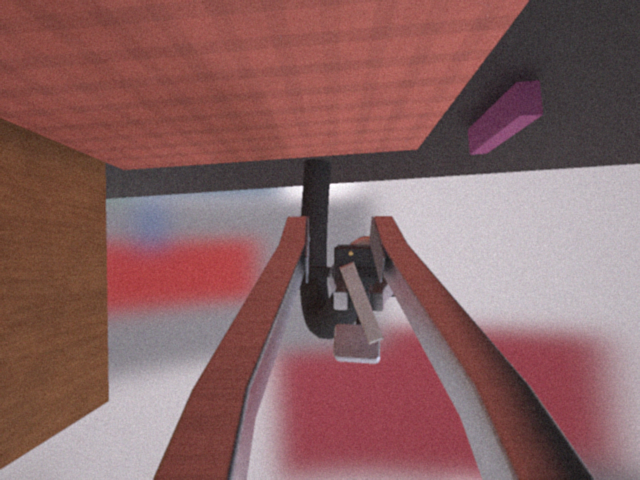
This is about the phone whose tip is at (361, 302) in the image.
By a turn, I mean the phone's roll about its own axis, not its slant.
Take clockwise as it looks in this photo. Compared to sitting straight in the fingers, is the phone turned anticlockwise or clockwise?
anticlockwise
